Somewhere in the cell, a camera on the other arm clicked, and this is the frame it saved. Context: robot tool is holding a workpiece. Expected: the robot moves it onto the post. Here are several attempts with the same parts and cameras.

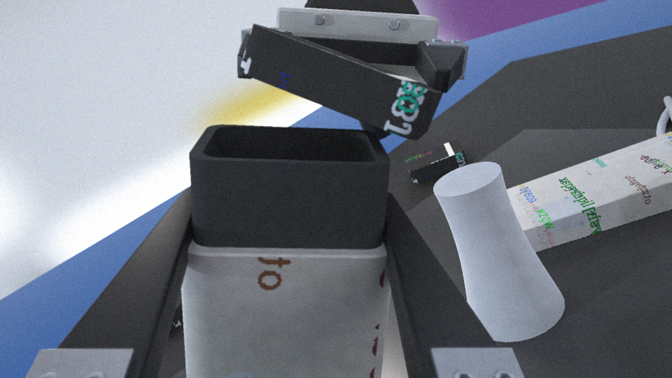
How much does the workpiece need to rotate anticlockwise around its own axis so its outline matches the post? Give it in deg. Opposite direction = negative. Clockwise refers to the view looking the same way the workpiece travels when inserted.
22
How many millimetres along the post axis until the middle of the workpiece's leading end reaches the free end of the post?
9.2 mm

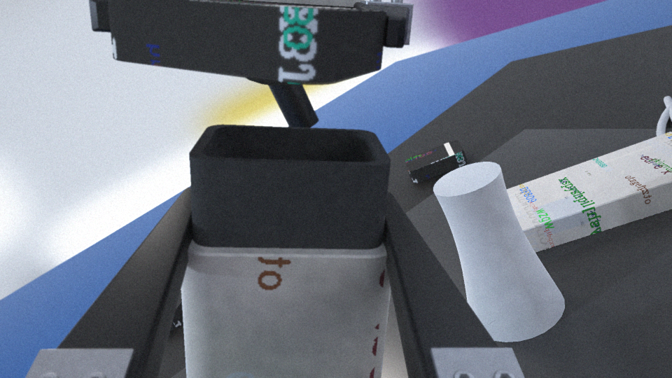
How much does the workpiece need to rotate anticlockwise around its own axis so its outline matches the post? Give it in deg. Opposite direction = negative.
28
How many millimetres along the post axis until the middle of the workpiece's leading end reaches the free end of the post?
23.4 mm

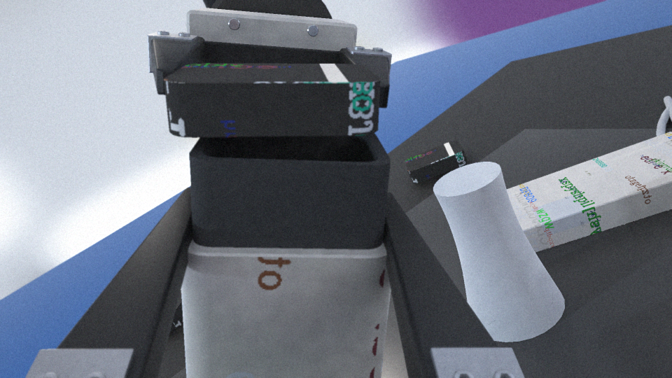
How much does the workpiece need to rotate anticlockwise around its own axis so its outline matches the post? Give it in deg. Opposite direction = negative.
-1
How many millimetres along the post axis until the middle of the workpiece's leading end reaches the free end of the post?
4.8 mm

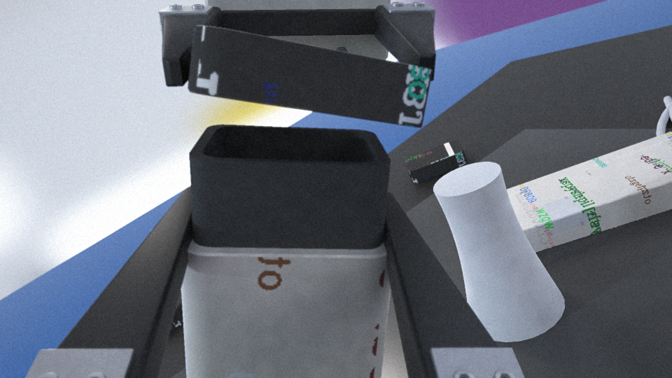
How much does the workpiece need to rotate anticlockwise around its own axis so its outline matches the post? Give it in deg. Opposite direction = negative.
-12
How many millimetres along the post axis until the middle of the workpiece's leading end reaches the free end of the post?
12.4 mm

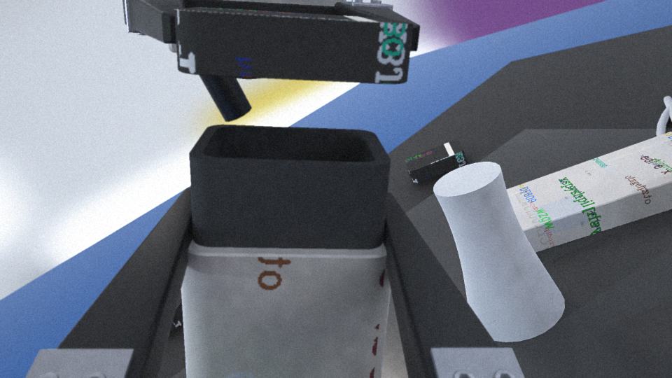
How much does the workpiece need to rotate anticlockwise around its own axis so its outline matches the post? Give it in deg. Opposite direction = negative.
0
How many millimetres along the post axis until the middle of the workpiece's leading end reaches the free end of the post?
21.0 mm

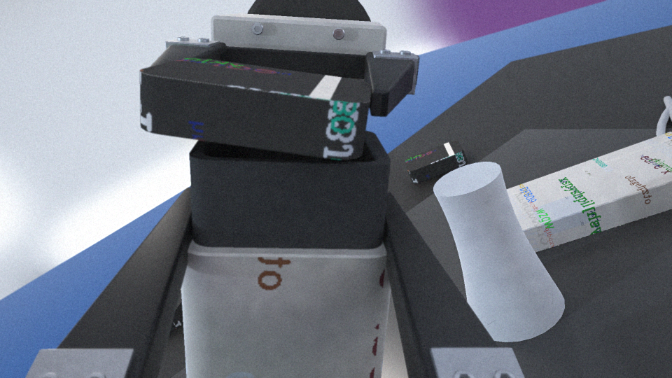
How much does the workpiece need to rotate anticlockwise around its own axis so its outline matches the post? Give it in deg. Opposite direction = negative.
9
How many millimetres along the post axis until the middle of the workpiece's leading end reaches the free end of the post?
4.6 mm

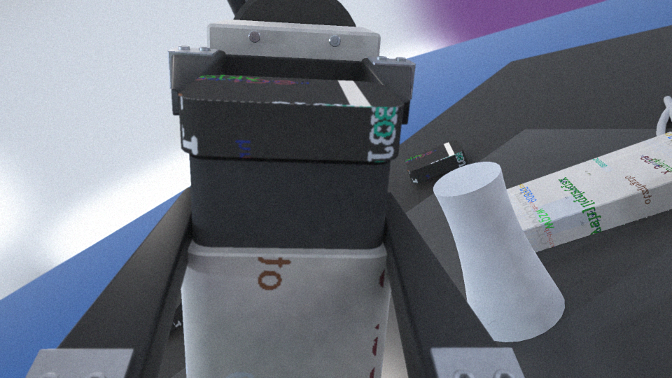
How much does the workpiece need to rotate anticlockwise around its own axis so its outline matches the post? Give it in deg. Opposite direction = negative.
0
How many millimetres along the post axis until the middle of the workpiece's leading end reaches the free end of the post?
1.4 mm

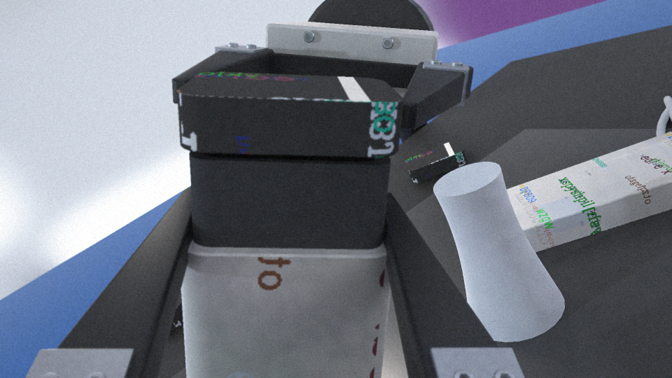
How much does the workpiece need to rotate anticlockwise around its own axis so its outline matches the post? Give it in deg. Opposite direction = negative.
0
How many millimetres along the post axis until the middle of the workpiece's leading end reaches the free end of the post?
2.5 mm
